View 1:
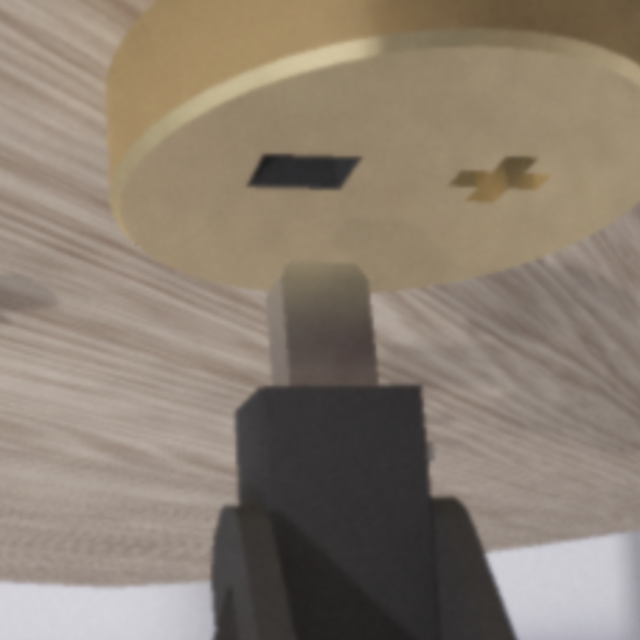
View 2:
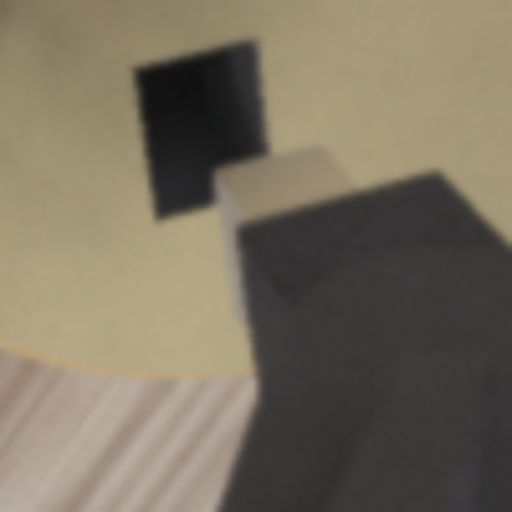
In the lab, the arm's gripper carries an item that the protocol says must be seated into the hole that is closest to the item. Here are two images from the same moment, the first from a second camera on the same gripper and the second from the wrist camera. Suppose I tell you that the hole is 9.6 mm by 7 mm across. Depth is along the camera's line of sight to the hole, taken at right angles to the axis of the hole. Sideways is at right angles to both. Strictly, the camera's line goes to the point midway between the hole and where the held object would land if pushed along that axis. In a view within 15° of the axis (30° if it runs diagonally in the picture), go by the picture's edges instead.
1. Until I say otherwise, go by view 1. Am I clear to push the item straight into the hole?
Yes. It's lined up and straight, so slide it straight in.
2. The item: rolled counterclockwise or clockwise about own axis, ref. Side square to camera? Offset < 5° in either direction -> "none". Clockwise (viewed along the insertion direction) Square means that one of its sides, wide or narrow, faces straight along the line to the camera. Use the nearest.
Clockwise
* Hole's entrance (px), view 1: (303, 172)
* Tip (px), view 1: (314, 270)
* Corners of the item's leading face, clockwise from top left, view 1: (287, 261), (354, 262), (339, 279), (274, 278)
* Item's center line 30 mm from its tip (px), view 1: (336, 596)
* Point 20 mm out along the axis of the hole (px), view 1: (323, 372)
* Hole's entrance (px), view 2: (205, 131)
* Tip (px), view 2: (265, 213)
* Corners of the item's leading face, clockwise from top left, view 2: (216, 169), (300, 147), (311, 255), (231, 277)
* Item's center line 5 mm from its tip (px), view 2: (298, 259)
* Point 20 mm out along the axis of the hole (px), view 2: (334, 306)
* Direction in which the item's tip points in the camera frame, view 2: [-0.51, -0.38, 0.77]
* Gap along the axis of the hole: 10.2 mm
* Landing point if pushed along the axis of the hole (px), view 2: (205, 131)
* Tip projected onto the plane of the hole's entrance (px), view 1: (303, 172)
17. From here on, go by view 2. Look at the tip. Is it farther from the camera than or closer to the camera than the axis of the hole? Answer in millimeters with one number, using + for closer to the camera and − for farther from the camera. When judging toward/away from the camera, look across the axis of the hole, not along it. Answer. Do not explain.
0.0
